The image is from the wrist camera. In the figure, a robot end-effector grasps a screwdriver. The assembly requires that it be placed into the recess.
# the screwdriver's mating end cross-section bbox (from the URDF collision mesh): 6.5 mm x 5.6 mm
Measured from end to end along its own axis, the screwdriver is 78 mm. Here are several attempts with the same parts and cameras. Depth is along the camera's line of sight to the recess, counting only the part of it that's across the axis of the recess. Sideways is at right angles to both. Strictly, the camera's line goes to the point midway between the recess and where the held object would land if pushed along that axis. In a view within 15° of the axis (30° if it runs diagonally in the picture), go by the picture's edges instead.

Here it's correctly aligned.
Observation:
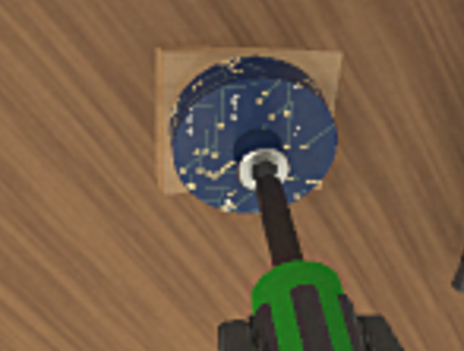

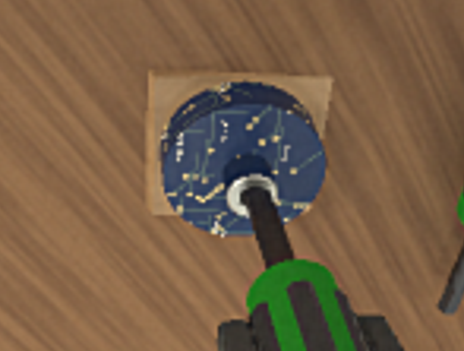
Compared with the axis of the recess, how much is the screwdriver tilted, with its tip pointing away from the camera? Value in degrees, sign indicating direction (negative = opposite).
4.3

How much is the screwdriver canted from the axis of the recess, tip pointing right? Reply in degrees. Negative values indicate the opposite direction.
-3.3

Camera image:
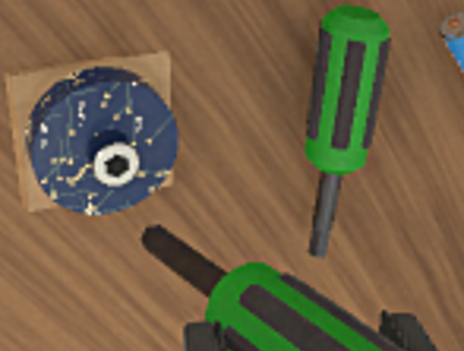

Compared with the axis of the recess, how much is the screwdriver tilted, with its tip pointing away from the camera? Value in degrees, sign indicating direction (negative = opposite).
1.6

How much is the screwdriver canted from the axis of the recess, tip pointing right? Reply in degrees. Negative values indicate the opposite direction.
-16.2

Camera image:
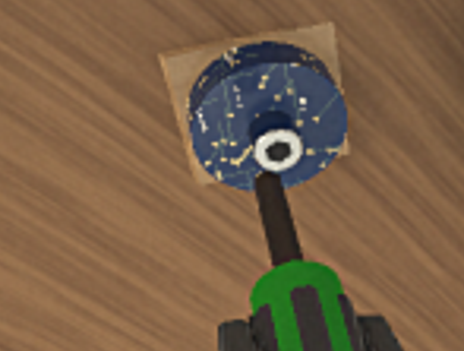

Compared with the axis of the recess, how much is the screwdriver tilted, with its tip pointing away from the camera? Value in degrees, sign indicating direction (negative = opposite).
-0.4

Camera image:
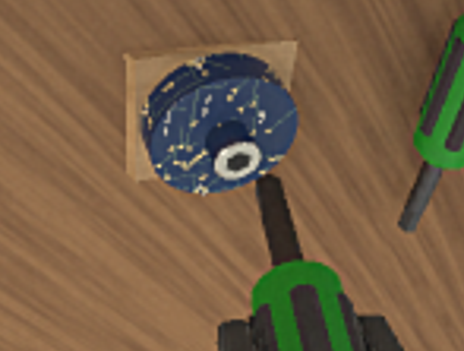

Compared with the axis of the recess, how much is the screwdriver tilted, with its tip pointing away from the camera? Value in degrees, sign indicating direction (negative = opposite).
11.6

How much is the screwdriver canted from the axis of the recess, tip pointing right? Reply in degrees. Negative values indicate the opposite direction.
6.9
